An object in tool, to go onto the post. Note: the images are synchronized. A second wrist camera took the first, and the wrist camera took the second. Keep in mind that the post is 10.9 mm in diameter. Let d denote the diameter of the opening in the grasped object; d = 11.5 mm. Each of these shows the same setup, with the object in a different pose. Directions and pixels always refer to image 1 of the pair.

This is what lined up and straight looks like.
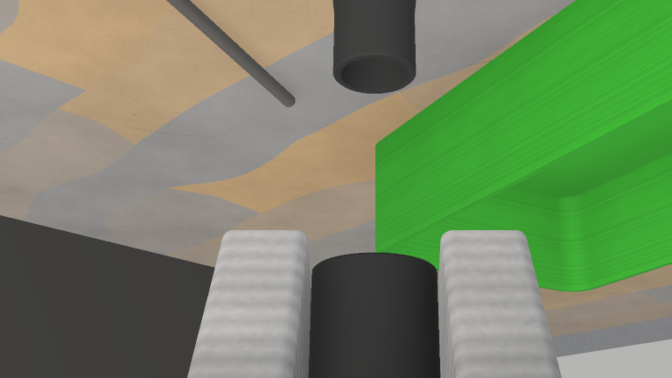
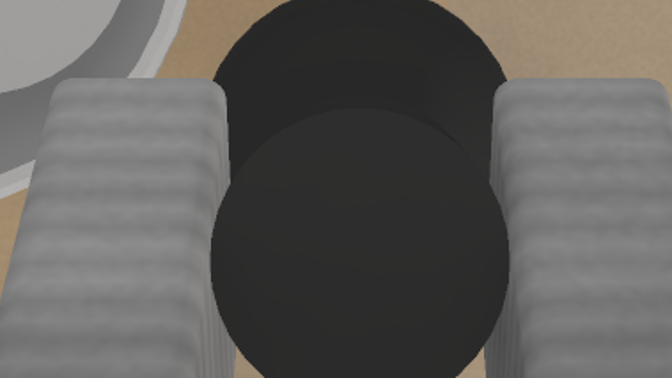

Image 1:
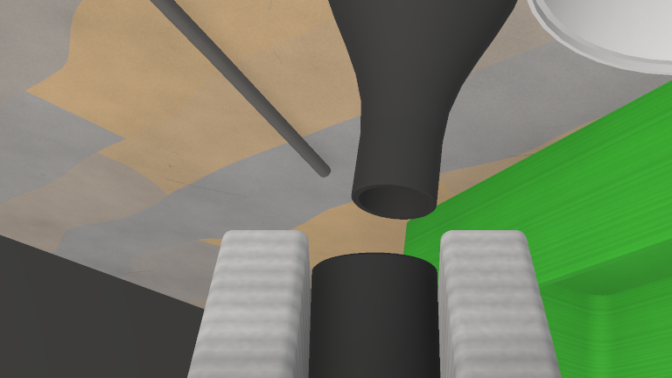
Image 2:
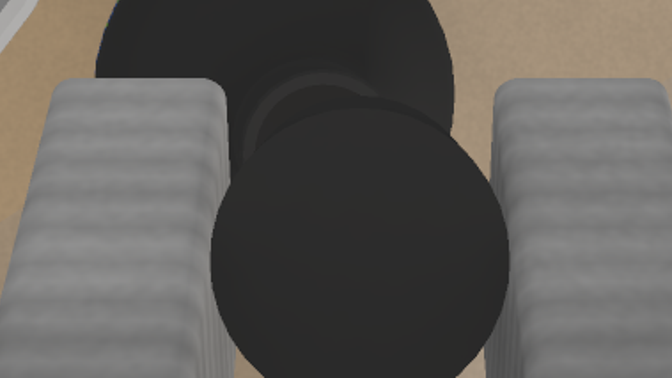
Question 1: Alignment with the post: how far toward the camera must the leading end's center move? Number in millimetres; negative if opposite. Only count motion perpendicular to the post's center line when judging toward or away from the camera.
-2.7
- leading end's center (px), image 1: (374, 270)
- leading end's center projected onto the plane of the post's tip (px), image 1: (384, 192)
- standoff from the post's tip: 10.2 mm

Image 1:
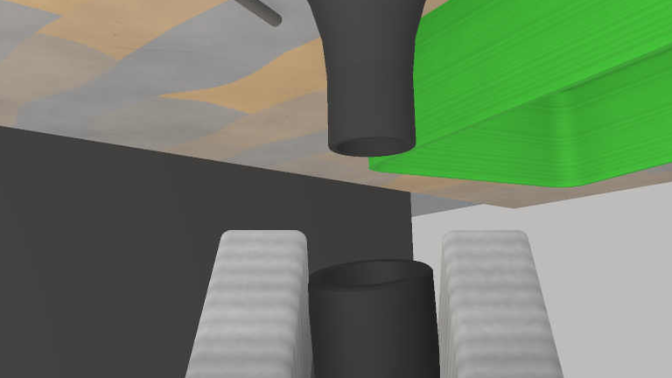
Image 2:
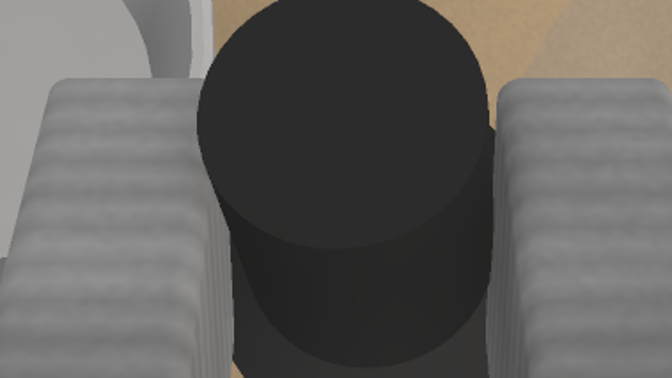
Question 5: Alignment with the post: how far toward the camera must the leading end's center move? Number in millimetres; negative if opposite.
-2.8
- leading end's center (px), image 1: (369, 272)
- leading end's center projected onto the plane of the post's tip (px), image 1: (365, 142)
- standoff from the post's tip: 15.7 mm

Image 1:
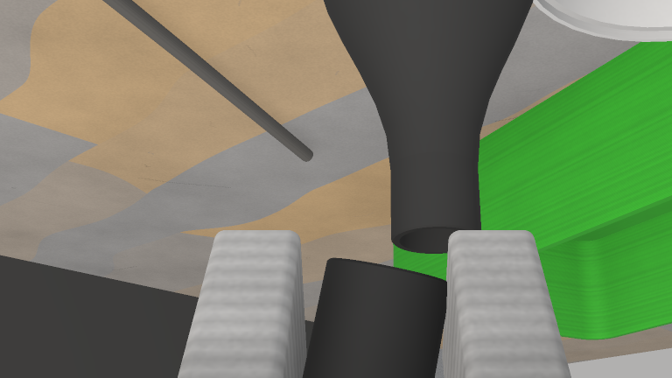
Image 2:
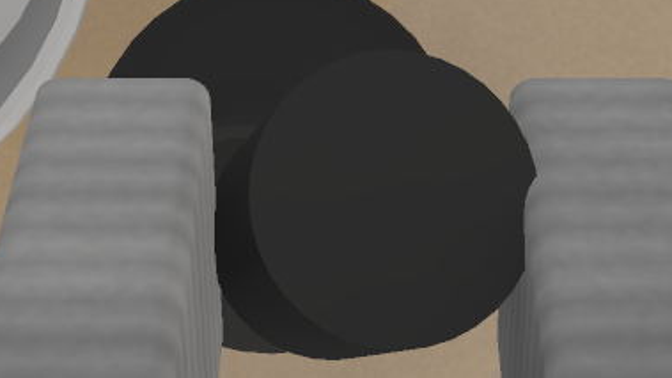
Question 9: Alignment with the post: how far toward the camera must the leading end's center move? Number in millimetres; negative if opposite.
-1.1
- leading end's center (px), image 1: (389, 270)
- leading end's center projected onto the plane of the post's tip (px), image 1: (389, 238)
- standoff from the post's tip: 4.0 mm
